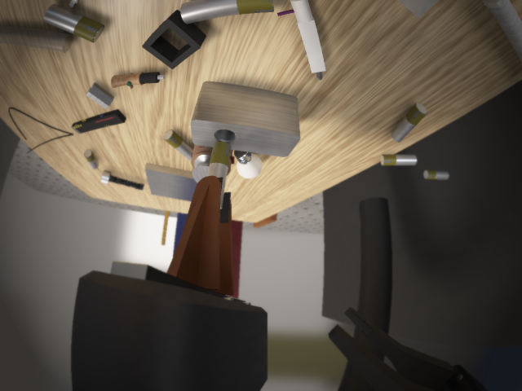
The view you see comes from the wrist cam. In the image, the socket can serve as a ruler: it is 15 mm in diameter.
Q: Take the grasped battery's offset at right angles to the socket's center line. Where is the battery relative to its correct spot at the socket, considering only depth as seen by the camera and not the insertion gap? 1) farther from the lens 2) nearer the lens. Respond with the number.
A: 1
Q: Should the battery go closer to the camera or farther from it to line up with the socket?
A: Closer
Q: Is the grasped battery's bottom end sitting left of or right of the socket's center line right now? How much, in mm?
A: left, 1.0 mm
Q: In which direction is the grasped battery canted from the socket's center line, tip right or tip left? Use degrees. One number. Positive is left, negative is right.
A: -2
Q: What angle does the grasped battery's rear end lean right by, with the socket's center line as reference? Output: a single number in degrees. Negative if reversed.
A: -2
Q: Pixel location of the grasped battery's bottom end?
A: (222, 145)
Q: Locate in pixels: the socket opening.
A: (225, 136)
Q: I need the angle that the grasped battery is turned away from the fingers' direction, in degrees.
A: 17°
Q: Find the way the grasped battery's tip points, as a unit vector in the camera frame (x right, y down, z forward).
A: [0.08, -0.95, 0.30]
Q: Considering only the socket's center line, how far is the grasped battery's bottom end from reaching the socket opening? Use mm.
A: 2.1 mm
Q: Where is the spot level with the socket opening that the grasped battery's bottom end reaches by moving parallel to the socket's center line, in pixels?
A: (222, 143)
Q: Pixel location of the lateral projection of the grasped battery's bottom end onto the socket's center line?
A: (224, 138)
